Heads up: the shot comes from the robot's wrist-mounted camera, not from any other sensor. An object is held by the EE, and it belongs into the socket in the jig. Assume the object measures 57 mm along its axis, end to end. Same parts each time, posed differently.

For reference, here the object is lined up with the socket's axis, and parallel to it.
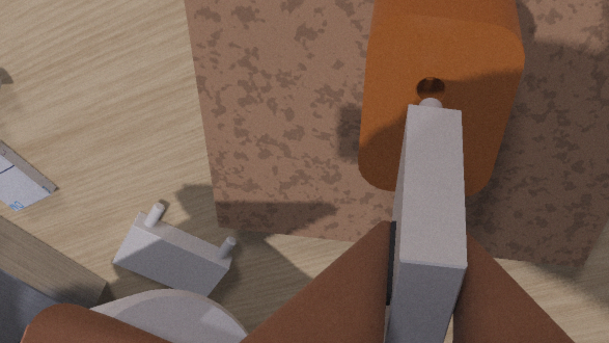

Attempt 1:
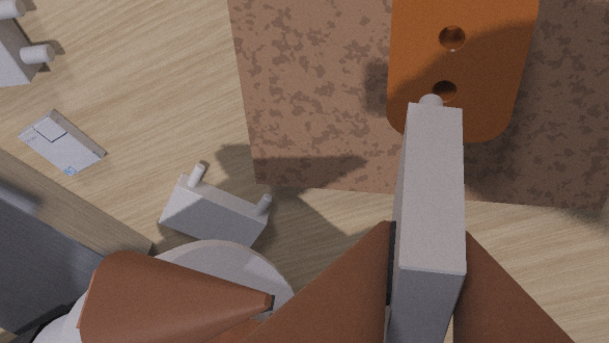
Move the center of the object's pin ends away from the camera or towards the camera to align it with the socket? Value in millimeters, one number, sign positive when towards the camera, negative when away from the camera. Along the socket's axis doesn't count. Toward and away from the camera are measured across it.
-0.8
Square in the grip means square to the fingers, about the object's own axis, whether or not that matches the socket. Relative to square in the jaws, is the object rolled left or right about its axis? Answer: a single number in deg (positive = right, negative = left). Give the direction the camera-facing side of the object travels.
0
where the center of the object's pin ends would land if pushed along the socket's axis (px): (427, 63)
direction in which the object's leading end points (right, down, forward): [0.06, -0.77, 0.63]
